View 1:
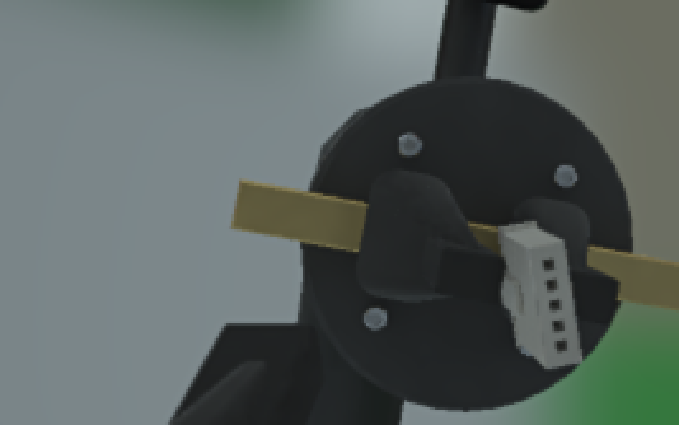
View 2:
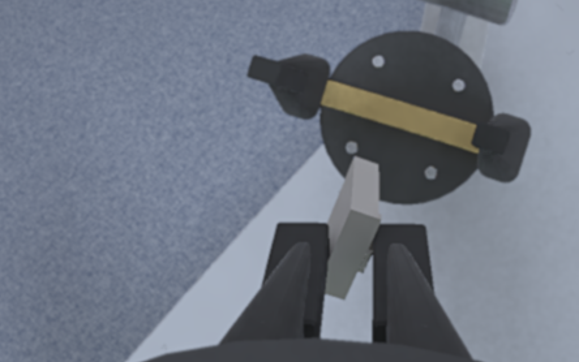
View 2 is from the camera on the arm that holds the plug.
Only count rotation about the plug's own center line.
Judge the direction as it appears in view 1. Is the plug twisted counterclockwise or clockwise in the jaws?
counterclockwise
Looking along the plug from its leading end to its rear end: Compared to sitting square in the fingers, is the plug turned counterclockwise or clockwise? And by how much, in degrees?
21° counterclockwise
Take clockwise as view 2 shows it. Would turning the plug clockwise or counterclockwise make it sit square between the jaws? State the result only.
counterclockwise
